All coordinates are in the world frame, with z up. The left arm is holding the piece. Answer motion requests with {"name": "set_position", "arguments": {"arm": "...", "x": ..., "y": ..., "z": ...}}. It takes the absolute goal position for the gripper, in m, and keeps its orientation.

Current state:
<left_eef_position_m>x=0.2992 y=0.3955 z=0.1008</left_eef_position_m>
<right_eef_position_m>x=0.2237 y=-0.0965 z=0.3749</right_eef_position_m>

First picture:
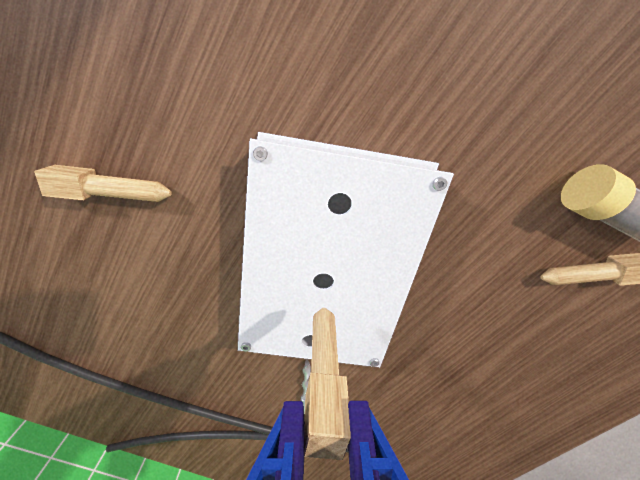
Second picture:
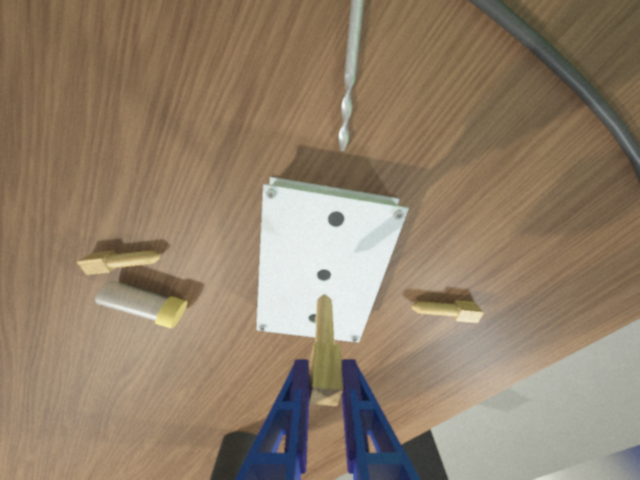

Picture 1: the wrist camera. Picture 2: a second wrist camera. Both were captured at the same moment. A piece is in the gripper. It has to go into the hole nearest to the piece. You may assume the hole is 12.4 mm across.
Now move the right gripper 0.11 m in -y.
{"name": "set_position", "arguments": {"arm": "right", "x": 0.2237, "y": -0.2065, "z": 0.3749}}
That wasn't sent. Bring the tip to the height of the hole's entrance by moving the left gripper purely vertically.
{"name": "set_position", "arguments": {"arm": "left", "x": 0.2992, "y": 0.3955, "z": 0.0775}}
